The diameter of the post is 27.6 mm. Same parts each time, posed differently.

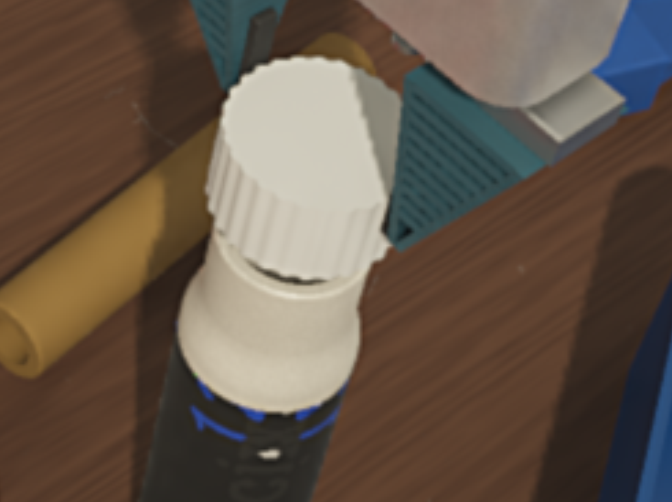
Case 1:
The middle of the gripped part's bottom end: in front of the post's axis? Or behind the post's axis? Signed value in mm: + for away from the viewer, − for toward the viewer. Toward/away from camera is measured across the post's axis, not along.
-2
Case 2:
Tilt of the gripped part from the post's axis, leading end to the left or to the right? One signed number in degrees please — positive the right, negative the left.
-1
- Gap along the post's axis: 11 mm

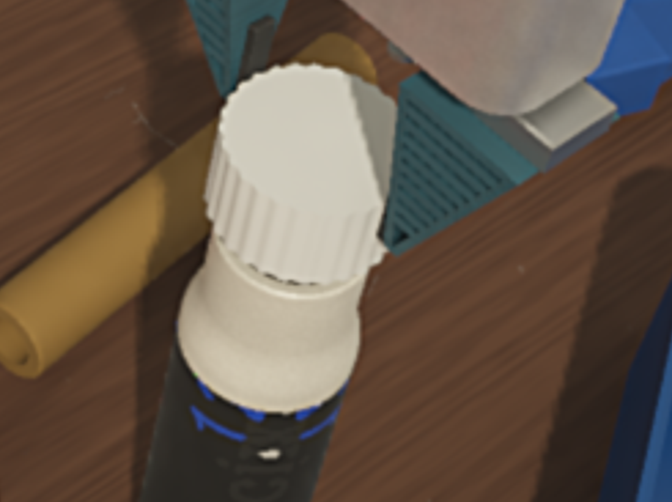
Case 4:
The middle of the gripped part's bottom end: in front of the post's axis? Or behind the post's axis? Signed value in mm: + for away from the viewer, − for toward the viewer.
0
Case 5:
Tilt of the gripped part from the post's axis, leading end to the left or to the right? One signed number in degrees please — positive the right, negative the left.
0
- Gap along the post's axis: 7 mm

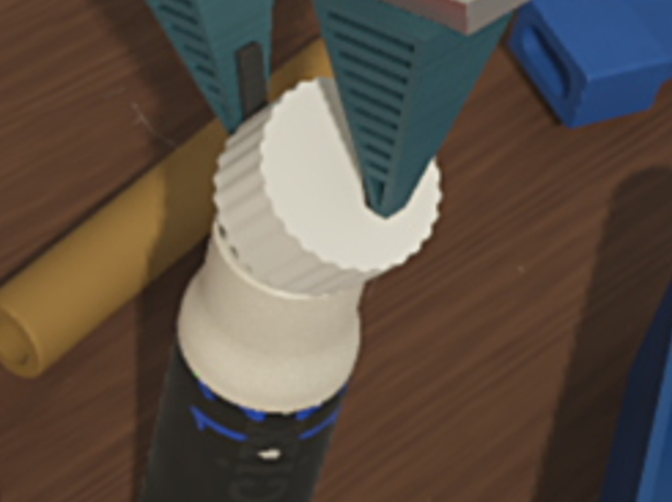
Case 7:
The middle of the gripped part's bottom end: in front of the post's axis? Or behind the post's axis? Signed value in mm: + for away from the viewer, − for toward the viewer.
0
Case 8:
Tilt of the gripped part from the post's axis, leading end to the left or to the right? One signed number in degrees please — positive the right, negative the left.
-21
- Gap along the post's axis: 8 mm

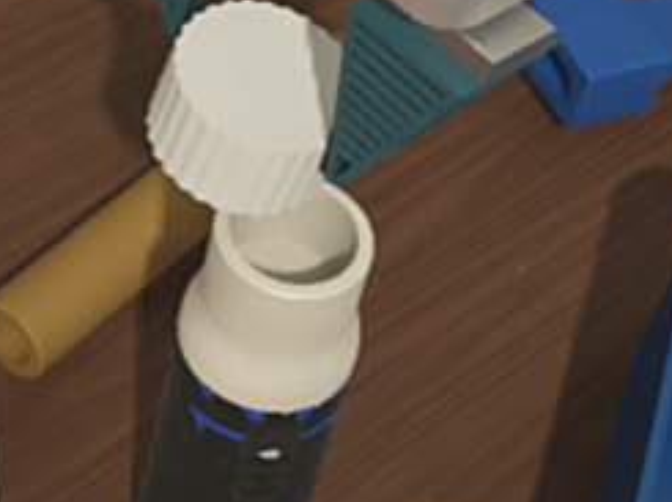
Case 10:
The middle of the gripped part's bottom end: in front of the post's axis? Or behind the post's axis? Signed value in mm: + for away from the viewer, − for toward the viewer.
12
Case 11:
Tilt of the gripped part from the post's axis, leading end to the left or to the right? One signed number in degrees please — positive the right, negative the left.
-8
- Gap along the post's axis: 7 mm

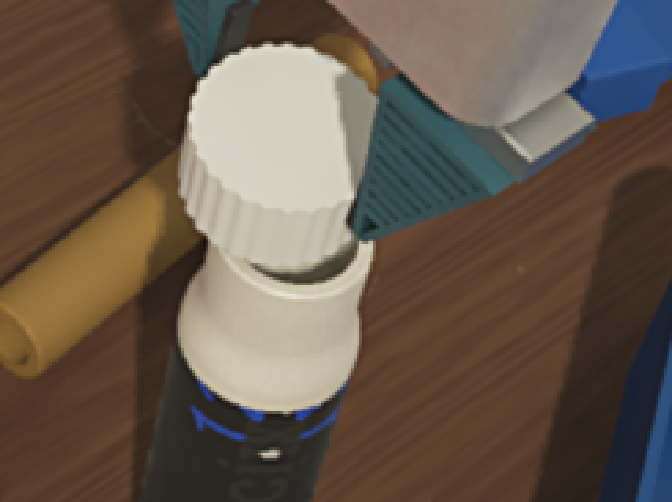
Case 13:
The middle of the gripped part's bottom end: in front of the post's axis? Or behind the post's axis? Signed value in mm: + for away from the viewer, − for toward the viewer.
3
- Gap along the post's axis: 7 mm
